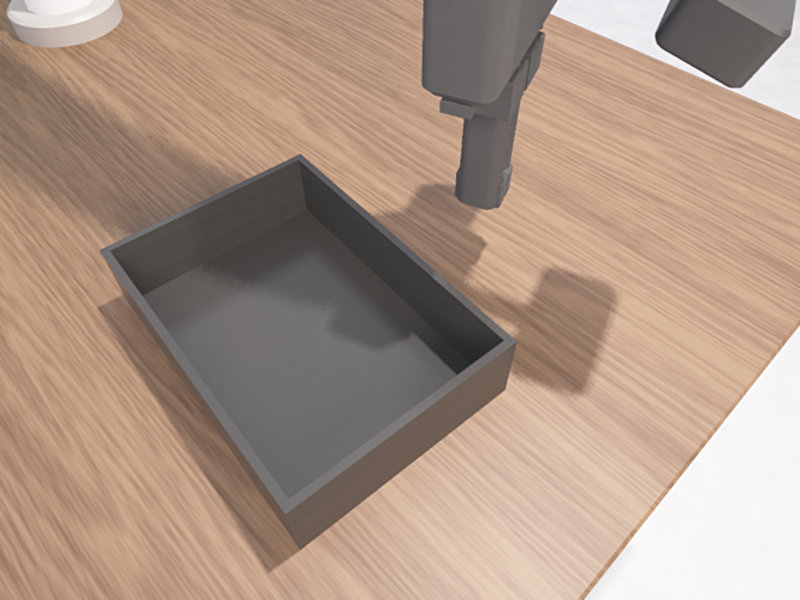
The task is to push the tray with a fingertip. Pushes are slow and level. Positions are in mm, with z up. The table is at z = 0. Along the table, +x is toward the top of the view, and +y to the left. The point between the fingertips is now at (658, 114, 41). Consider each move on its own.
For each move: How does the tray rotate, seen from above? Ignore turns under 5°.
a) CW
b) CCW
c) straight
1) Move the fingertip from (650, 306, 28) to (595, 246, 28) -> b
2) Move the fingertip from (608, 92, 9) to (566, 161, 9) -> a
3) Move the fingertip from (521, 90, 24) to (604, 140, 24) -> b
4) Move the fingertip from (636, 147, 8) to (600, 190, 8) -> c
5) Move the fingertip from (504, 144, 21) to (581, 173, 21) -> b
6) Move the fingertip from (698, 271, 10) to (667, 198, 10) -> a
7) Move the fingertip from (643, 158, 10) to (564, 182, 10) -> a
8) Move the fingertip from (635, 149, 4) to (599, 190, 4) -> c
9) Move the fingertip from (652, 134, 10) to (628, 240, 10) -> b
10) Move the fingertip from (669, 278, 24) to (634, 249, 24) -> c
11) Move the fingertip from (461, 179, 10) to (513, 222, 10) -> a
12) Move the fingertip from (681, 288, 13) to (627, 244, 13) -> c
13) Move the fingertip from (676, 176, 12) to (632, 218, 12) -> b
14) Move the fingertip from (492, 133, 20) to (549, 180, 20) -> c
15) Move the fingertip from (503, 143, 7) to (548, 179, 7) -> c
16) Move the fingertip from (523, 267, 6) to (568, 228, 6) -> c
